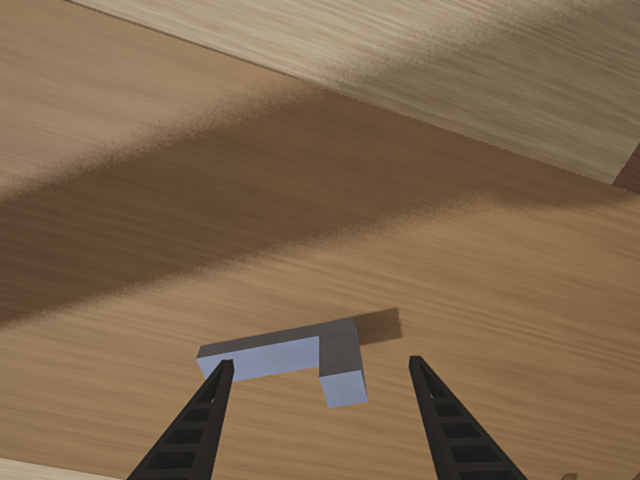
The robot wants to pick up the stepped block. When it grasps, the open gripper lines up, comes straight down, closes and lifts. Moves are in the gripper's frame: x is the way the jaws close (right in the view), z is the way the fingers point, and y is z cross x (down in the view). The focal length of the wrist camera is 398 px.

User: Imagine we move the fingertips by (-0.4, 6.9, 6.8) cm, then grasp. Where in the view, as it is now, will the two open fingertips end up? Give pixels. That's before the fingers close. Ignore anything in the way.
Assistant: (260, 370) and (367, 368)

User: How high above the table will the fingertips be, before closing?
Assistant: 4.0 cm

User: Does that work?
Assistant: Yes

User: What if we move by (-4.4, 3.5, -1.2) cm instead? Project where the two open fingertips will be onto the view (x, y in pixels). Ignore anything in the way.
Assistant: (118, 463) and (288, 459)

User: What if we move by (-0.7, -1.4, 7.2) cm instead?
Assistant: (242, 239) and (366, 236)

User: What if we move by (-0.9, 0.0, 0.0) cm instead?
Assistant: (208, 364) and (383, 361)

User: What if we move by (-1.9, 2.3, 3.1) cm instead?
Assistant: (209, 353) and (347, 350)

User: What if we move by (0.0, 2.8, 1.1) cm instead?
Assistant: (246, 396) and (397, 393)

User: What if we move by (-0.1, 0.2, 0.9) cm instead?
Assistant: (235, 352) and (400, 348)

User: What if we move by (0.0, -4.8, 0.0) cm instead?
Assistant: (216, 245) and (421, 240)

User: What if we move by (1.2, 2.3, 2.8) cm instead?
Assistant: (279, 358) and (419, 355)
